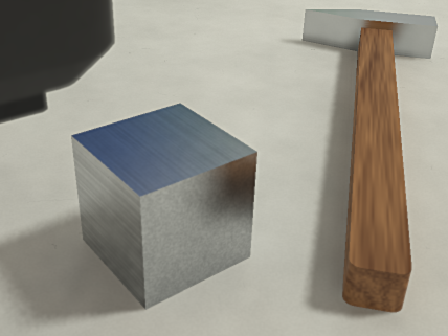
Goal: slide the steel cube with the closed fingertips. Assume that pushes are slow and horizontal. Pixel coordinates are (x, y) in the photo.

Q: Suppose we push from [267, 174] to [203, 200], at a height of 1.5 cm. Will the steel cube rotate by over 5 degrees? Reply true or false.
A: false
